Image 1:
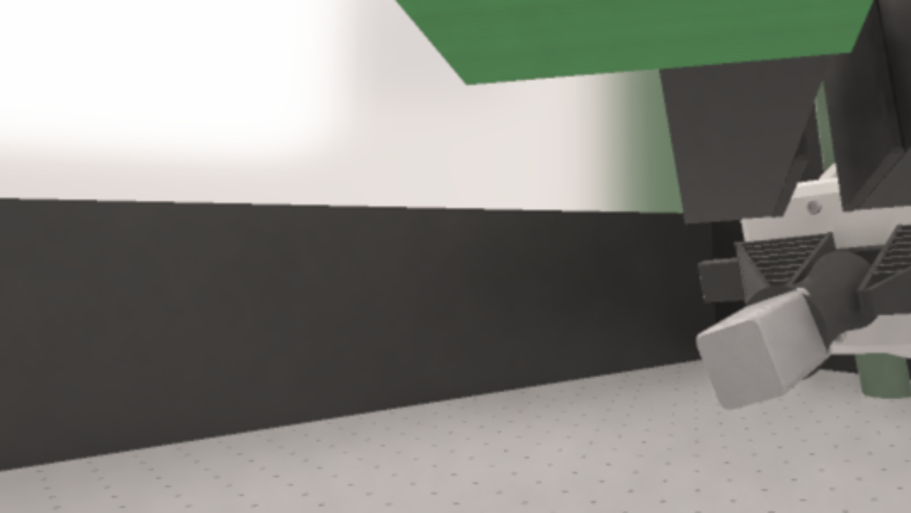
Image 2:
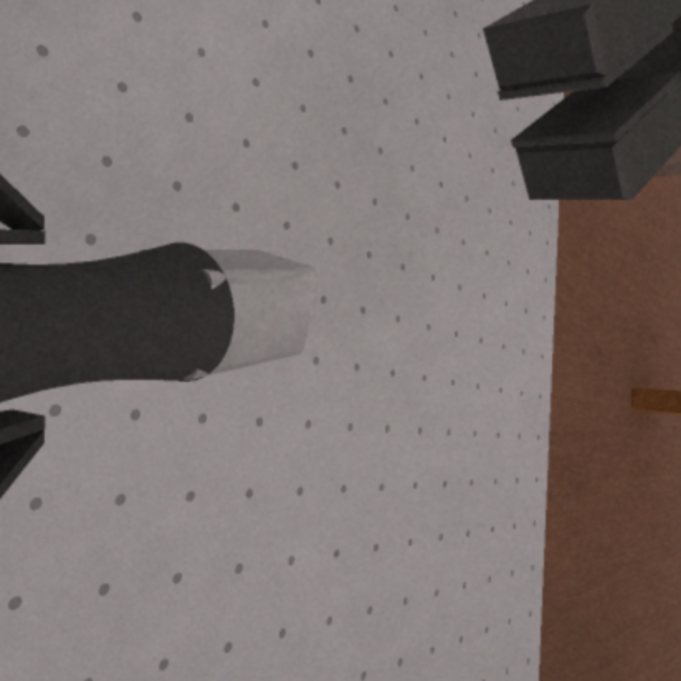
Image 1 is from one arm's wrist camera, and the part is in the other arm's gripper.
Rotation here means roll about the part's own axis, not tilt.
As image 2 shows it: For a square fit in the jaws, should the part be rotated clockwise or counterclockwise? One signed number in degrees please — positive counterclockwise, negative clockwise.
13.5

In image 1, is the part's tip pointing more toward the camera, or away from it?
toward
